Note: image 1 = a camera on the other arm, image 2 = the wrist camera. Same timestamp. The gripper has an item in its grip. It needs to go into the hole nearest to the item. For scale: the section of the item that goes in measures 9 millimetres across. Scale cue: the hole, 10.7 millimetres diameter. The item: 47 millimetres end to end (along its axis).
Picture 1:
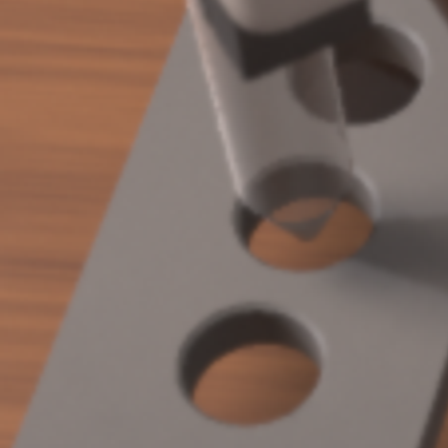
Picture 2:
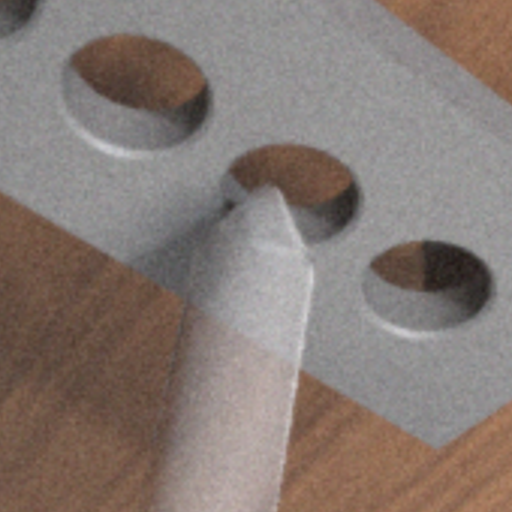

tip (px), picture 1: (306, 229)
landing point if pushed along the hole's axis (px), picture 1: (307, 231)

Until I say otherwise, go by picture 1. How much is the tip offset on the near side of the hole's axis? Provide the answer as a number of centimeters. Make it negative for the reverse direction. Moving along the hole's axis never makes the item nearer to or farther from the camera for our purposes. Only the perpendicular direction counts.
+0.18
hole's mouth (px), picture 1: (306, 212)
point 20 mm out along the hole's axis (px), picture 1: (270, 42)
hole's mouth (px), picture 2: (289, 200)
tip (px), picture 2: (267, 195)
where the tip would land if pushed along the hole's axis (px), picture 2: (267, 193)
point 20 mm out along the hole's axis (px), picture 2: (278, 397)

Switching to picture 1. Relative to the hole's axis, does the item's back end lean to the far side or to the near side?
near side
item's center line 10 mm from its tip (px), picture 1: (290, 157)
